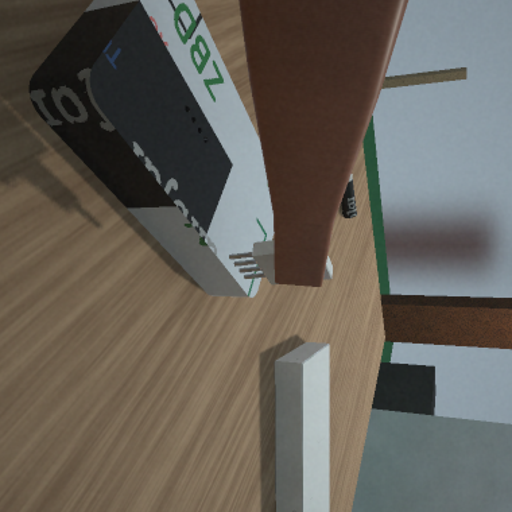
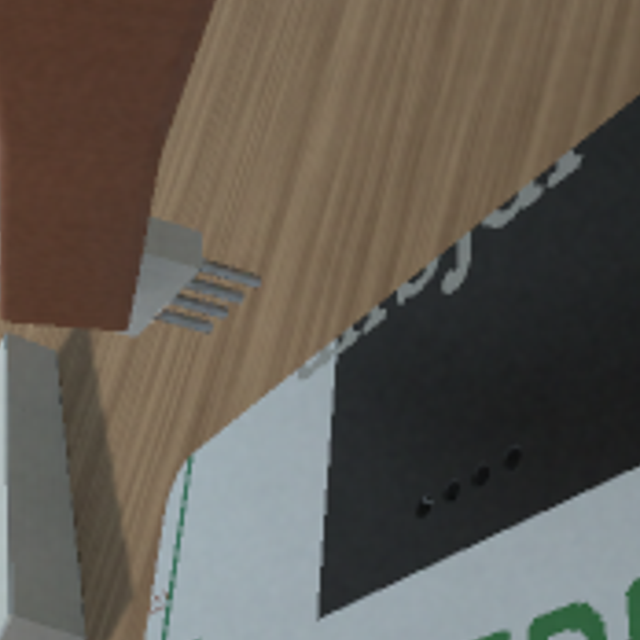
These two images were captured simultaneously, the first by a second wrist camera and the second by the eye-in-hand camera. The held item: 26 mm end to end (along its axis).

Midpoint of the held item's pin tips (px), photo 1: (237, 267)
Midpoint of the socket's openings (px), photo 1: (197, 125)
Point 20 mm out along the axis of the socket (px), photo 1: (264, 118)
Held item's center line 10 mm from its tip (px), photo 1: (270, 263)
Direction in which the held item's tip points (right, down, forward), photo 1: [-0.97, 0.10, 0.24]
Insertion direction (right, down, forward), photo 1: [-0.95, -0.01, 0.30]
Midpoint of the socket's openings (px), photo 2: (465, 483)
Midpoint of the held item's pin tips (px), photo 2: (233, 305)
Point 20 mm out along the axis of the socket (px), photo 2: (233, 393)
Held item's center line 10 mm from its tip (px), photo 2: (147, 281)
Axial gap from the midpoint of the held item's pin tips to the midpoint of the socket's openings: 8.5 mm
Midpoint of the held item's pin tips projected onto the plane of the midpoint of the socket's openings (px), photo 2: (303, 334)
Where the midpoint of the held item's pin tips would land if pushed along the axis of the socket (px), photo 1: (211, 267)

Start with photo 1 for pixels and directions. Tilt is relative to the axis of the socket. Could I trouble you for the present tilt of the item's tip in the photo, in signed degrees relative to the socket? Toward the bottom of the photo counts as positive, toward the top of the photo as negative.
+6°

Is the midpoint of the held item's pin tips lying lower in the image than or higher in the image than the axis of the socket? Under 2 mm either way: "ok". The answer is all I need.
Lower

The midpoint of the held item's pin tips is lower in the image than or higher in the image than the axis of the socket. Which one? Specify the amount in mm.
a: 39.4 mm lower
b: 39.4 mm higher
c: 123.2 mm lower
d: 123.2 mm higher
a

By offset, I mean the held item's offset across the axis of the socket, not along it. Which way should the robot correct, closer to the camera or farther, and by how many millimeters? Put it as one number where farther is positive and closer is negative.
-0.9 mm

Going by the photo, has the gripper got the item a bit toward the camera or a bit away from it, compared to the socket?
A bit away from the camera, 0.9 mm.

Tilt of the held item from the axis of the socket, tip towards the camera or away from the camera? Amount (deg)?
Towards, 5 degrees

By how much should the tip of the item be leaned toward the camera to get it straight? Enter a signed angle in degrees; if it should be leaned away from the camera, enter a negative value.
-5°
